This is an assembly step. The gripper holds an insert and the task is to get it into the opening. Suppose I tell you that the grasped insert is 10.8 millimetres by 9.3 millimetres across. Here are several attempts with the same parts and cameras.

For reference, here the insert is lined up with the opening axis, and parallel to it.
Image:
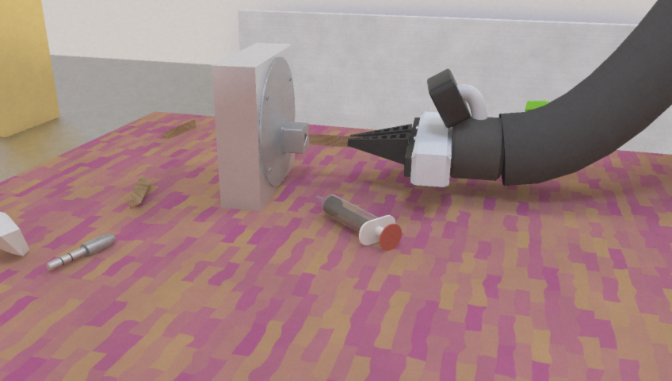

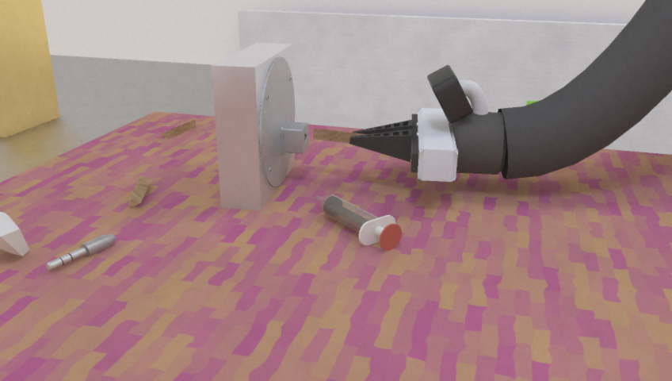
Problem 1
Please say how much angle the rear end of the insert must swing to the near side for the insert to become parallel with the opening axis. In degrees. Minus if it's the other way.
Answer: -11

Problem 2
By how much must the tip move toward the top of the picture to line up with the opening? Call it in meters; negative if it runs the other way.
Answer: -0.0055

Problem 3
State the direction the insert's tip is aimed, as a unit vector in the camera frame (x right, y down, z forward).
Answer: [-0.93, -0.15, 0.34]

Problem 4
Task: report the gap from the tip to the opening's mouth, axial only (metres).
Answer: 0.0061
